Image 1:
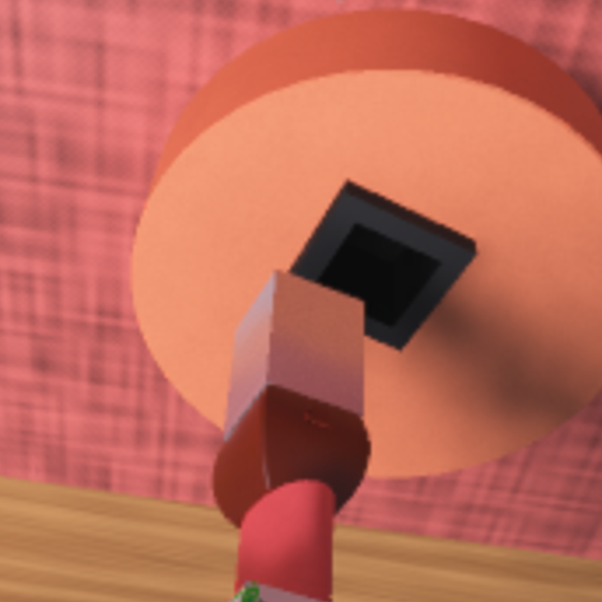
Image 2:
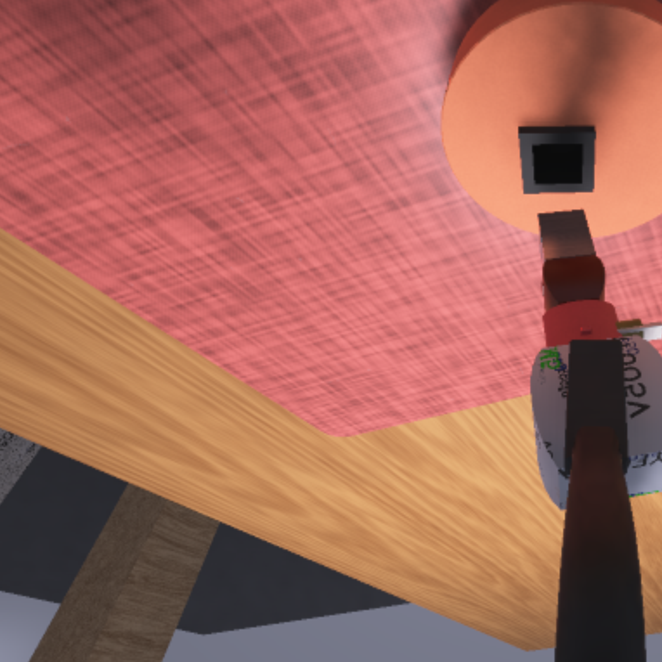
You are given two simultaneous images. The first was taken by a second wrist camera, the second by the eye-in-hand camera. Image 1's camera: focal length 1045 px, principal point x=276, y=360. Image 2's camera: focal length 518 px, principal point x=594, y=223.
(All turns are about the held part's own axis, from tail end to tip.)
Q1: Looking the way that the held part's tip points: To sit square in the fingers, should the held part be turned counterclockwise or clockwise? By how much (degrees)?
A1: 0 degrees
